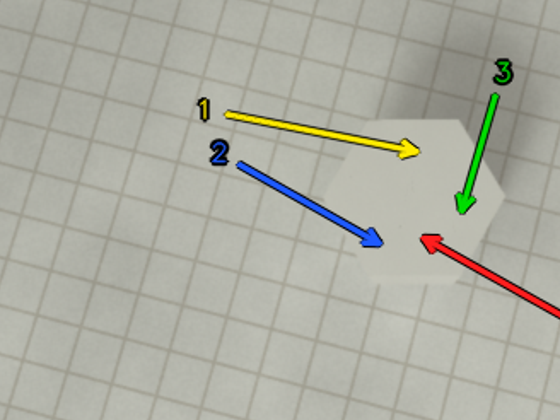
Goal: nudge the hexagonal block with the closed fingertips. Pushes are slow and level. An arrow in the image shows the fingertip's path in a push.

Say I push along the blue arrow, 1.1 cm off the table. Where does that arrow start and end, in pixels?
From [239, 164] to [378, 243]

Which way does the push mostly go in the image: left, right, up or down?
right

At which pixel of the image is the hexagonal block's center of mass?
[413, 207]

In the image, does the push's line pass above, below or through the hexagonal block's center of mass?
Below it

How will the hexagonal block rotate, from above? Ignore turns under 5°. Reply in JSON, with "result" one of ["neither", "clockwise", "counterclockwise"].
{"result": "counterclockwise"}
